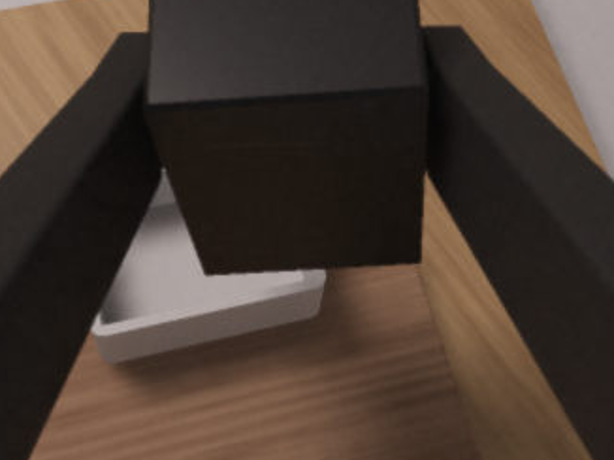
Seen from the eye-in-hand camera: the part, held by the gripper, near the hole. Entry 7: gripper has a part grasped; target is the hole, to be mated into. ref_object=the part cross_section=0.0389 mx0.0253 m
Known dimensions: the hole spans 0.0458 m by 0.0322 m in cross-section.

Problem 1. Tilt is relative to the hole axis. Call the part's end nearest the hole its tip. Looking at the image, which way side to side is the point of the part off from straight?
Right
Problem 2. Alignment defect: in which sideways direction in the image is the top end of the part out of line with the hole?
Left
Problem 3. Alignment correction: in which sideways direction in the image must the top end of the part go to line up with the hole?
Right
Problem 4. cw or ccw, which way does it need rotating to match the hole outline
ccw
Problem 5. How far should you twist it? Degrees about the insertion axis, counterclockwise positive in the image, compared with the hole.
+13
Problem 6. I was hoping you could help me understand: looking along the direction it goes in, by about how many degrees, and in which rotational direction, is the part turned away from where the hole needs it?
13° clockwise
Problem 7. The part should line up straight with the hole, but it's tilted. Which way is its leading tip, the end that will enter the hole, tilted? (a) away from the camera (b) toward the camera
b
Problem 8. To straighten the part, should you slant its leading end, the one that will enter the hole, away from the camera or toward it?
away
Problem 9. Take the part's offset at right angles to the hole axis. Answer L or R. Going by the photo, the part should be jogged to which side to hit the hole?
L
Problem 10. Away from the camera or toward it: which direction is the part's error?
Toward the camera.
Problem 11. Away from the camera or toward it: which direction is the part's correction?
Away from the camera.
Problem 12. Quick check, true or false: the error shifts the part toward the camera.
True
